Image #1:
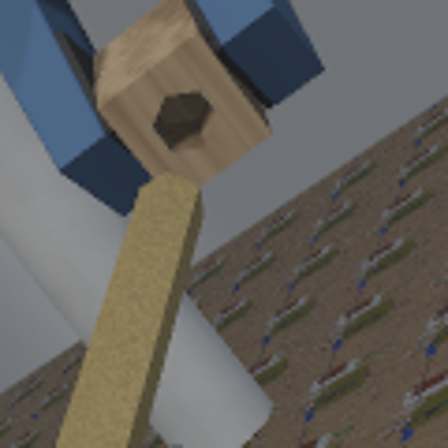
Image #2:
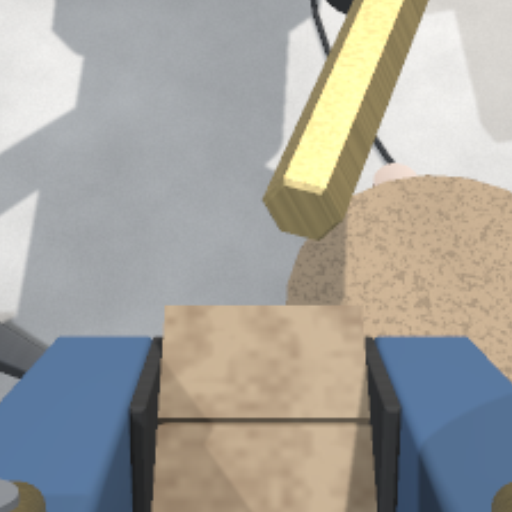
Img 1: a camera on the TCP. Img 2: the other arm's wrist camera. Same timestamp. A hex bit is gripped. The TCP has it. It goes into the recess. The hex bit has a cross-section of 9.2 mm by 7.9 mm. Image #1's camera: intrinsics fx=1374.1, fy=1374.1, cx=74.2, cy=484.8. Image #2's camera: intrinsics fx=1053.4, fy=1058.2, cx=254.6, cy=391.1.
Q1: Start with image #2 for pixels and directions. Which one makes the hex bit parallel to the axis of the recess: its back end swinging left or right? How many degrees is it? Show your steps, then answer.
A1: Tip at x=300, y=213
30 mm back along its center line: x=370, y=49
If it were straight, that would be at x=294, y=39
The difference has a component of 75.5 px right
At about 8.08 px/mm, that's 75.5 / 8.08 = 9.3 mm
Its back end leans asin(9.3 / 30) = 18° that way, so its tip points left
Answer: 18° left
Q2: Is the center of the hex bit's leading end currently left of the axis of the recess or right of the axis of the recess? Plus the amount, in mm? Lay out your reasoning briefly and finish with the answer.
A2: Tip at x=300, y=213, recess at x=262, y=368
Gap along the axis ≈ 20.7 mm
Pushed straight in, it lands at x=306, y=368
Its miss has a component of 43.3 px right
Scale that way ≈ 10.37 px/mm
Offset = 43.3 / 10.37 = 4.2 mm
Answer: 4.2 mm right
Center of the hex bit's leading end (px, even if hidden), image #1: x=173, y=198
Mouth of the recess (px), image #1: x=185, y=121
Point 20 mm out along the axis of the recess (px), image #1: x=198, y=177
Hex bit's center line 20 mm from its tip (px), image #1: x=144, y=293
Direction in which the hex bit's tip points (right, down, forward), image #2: [-0.31, 0.77, -0.56]
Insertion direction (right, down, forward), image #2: [0.00, 0.82, -0.58]
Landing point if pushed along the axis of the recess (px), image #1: x=162, y=139
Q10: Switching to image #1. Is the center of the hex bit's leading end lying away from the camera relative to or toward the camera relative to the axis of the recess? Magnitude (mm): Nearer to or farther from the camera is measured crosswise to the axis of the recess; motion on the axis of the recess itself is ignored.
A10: 1.8 mm away
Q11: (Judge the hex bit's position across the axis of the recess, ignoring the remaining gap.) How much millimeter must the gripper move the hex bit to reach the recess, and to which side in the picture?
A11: 3.8 mm to the right
